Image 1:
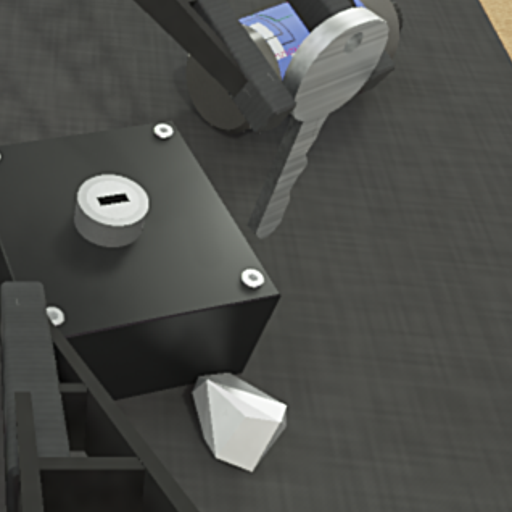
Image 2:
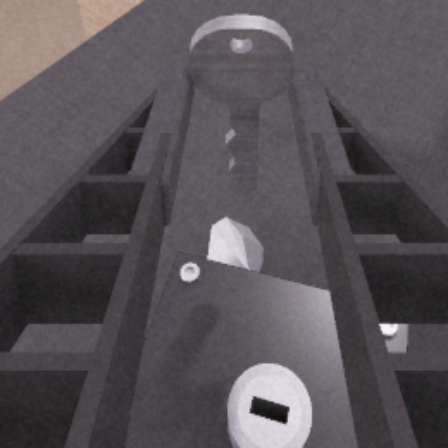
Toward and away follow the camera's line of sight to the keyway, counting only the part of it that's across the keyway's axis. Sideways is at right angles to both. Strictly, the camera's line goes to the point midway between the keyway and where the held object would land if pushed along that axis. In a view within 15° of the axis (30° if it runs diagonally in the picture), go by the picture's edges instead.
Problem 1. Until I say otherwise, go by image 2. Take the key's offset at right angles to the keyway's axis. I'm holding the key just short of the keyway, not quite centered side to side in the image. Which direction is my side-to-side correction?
Rightward.
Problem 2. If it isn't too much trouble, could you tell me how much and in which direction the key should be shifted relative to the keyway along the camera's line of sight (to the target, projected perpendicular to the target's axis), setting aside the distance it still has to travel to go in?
38.6 mm toward the camera
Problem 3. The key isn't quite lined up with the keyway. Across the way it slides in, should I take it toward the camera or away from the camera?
toward
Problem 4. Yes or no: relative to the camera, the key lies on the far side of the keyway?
Yes
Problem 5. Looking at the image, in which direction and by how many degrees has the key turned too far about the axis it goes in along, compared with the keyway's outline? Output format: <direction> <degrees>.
counterclockwise 15
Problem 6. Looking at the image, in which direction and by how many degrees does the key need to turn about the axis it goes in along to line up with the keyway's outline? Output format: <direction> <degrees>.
clockwise 15
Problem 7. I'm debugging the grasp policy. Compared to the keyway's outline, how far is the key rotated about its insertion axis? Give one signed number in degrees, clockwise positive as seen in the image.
-15°
